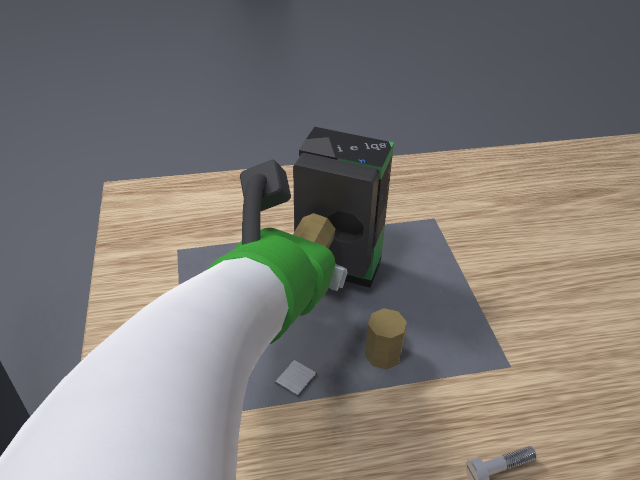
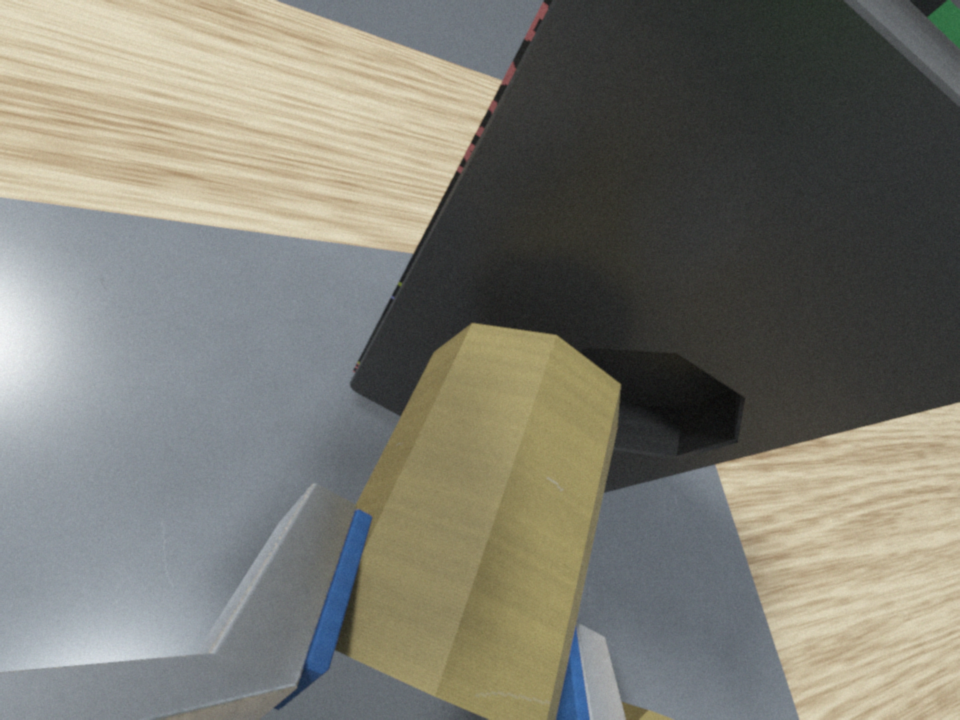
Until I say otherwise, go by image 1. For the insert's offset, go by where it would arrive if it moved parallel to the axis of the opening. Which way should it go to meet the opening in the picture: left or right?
Right
